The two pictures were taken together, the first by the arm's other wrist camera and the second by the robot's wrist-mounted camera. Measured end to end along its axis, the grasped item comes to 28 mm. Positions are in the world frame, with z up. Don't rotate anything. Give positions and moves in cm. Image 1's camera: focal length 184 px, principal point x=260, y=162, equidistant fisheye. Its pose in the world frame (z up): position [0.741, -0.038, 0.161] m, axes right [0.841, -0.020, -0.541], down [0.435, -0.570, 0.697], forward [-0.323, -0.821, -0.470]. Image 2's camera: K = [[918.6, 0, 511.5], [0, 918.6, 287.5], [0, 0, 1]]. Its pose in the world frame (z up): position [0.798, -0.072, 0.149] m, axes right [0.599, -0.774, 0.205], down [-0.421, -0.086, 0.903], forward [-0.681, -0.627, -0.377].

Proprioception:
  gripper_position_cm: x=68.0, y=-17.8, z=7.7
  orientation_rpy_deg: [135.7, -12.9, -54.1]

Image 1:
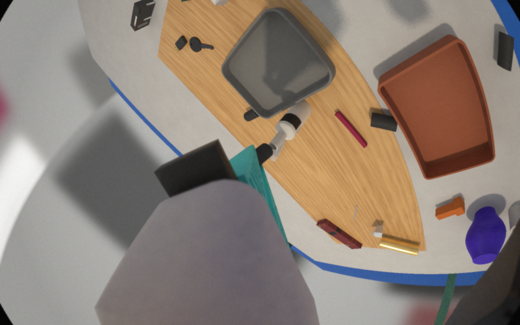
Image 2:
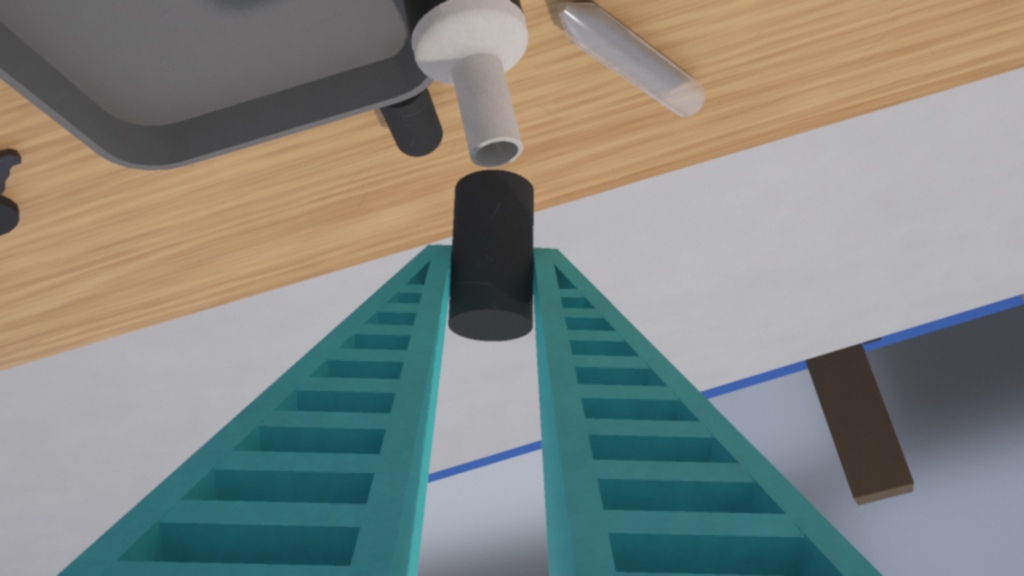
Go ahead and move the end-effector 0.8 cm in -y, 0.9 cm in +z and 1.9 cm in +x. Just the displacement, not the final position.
x=1.9, y=-0.8, z=0.9
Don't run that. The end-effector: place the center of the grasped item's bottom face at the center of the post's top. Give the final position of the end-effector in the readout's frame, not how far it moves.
x=68.3, y=-17.8, z=7.1
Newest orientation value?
[135.7, -12.9, -54.1]
